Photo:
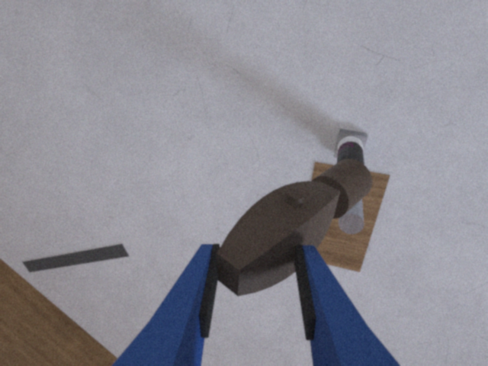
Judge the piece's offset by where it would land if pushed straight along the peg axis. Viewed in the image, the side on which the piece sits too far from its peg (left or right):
Right

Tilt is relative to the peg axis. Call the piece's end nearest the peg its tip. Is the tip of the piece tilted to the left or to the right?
The tip is tilted to the right.

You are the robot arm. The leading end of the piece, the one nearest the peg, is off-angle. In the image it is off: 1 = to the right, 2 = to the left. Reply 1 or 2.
1

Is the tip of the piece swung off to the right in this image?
Yes.

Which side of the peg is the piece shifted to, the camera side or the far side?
The camera side, 24.4 mm.
